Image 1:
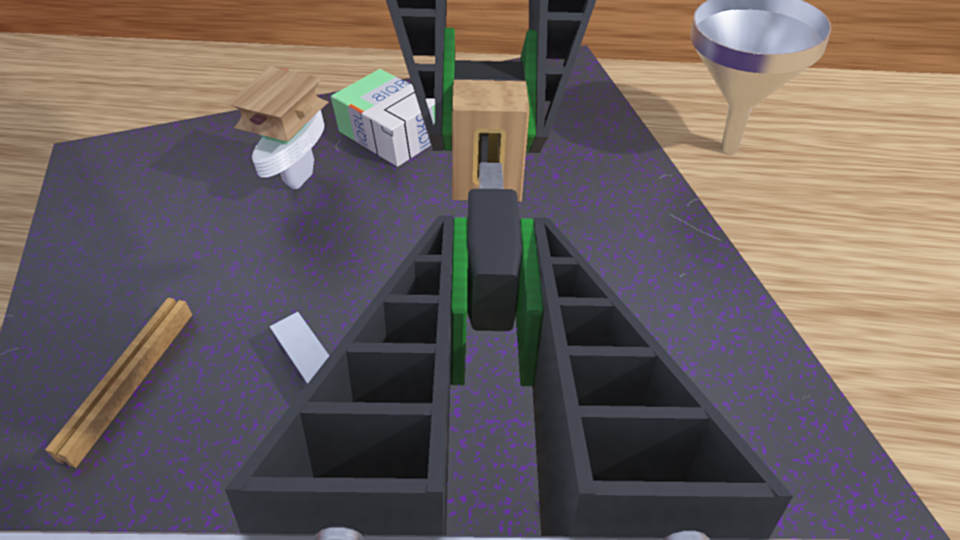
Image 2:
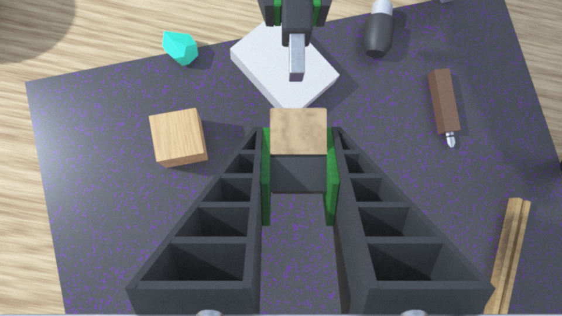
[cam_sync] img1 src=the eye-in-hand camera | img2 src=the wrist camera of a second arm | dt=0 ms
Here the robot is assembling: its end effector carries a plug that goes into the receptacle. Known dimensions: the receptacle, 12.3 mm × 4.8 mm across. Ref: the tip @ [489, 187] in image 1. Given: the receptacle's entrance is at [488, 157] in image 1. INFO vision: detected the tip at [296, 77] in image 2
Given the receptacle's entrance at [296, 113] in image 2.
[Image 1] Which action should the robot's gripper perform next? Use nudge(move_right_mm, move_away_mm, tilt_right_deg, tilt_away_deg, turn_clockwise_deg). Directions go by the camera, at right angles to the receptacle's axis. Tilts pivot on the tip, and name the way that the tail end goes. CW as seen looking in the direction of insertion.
nudge(0.0, 0.0, 0, 0, 0)
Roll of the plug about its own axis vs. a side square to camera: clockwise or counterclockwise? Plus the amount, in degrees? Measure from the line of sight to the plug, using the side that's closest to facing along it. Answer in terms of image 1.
Clockwise, 4°
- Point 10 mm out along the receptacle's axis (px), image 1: [489, 183]
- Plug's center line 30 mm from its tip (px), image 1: [493, 286]
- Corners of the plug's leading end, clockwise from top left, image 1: [479, 161], [502, 162], [499, 211], [477, 210]
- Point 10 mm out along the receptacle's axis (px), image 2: [296, 81]
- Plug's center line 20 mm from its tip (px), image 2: [296, 14]
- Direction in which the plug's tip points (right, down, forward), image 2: [0.00, 1.00, -0.05]
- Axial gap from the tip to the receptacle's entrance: 11.2 mm
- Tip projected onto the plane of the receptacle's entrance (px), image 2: [296, 113]
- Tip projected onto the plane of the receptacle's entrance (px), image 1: [488, 157]
